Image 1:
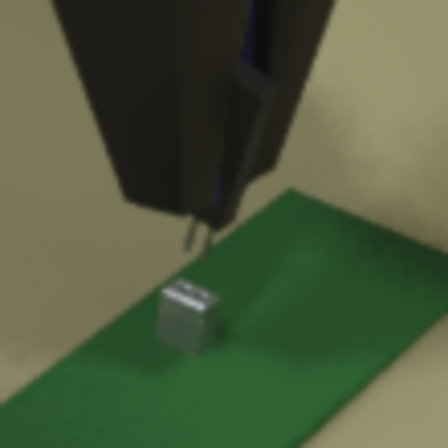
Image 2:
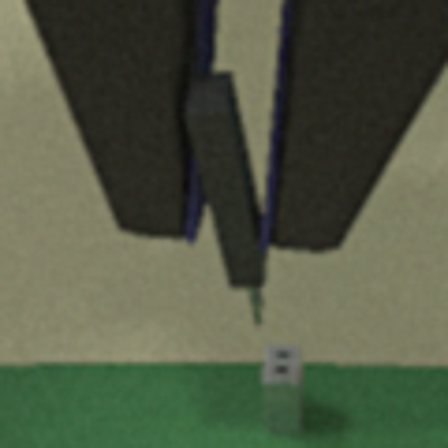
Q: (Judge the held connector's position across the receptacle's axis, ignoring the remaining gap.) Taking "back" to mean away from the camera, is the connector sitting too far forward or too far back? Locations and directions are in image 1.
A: too far forward
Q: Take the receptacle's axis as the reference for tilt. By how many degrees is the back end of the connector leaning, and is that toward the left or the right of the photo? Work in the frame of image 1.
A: 7°, toward the right.
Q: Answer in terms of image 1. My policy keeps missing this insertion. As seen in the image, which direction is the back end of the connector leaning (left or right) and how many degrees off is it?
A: Right, 7 degrees
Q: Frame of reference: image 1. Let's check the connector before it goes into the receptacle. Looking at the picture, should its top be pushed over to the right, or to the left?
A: Left
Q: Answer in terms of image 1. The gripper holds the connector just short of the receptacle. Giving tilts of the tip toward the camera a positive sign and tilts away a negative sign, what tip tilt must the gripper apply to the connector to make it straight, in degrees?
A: +11°
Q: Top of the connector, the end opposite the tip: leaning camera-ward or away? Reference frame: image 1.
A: Camera-ward
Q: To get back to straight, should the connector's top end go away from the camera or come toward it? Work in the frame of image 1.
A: Away
